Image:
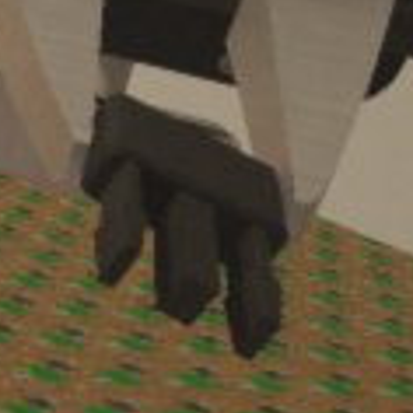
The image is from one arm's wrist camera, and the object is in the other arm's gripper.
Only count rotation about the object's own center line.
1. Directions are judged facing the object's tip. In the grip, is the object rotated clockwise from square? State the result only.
yes
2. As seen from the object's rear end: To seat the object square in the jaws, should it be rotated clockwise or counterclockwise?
clockwise
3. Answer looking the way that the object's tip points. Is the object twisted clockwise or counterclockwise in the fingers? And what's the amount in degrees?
counterclockwise, 14°
